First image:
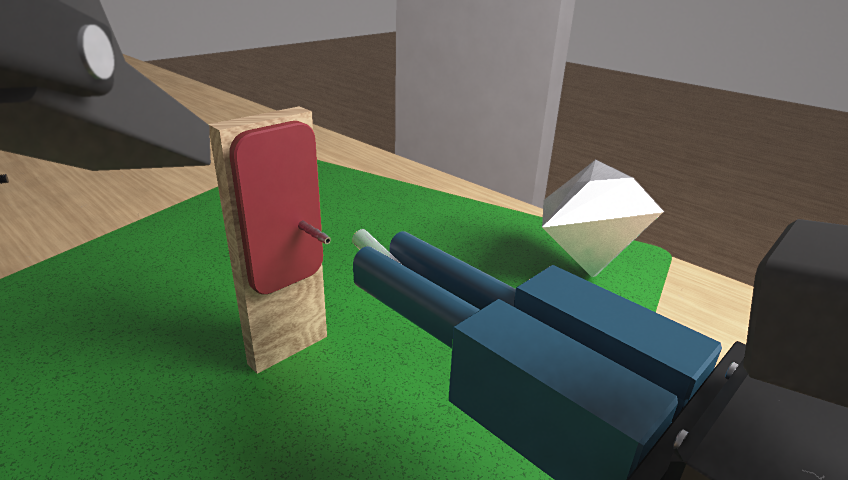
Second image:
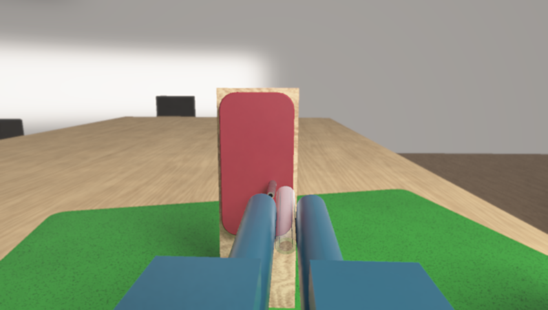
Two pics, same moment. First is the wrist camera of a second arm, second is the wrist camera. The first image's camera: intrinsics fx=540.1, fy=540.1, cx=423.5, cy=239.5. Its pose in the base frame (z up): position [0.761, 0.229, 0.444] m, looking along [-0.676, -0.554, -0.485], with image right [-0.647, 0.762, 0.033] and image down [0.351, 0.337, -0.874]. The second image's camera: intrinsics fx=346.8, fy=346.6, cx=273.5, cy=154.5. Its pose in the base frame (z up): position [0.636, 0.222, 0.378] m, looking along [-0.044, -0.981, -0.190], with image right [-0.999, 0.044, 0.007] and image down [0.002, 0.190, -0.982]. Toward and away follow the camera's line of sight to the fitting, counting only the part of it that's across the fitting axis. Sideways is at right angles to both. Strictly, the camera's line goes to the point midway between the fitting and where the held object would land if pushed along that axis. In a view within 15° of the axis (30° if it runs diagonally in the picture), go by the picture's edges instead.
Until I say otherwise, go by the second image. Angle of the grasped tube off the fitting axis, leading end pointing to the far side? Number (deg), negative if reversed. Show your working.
Leading end at (285,193)
30 mm back along its center line: (285,242)
If it were straight, that would be at (284,220)
The difference has a component of 23.5 px to the far side
At about 2.76 px/mm, that's 23.5 / 2.76 = 8.5 mm
Its tail end leans asin(8.5 / 30) = 16° that way, so its leading end points to the near side
So: -16
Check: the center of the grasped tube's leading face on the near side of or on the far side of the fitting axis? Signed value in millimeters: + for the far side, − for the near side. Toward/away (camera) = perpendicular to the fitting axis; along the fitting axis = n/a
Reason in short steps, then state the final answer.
The second image: leading end at (285,193), fitting at (270,195)
The first image: leading end at (358,236), fitting at (327,240)
Let g be the gap along the axis, d the offset away from the second image's camera, and s the offset to the right in the second image
s ≈ 6.4 mm
In the second image it looks -1.8 mm out along the axis: 0.31 g + 0.95 d - 0.06 s = -1.8
In the first image it looks 9.7 mm out along the axis: 0.69 g + 0.46 d + 0.55 s = 9.7
Solving: g = 12.7 mm, d = -5.6 mm
So: -5.6
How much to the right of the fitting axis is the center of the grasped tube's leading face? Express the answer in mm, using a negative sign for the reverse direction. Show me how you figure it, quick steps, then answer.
Leading end at (285,193), fitting at (270,195)
Gap along the axis ≈ 12.6 mm
Pushed straight on, it lands at (285,185)
Its miss has a component of 14.0 px right
Scale that way ≈ 2.18 px/mm
Offset = 14.0 / 2.18 = 6.4 mm
So: 6.4
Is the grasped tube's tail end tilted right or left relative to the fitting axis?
right
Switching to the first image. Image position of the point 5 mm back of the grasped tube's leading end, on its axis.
(366,243)
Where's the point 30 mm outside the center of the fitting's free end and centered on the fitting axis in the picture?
(372,268)
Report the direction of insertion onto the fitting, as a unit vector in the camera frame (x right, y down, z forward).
[-0.71, -0.36, 0.61]
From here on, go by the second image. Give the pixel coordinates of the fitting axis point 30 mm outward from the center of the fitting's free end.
(266,219)
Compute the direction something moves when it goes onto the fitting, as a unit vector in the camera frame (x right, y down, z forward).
[0.04, -0.19, 0.98]
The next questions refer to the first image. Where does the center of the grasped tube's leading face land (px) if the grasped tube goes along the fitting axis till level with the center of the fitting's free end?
(340,225)
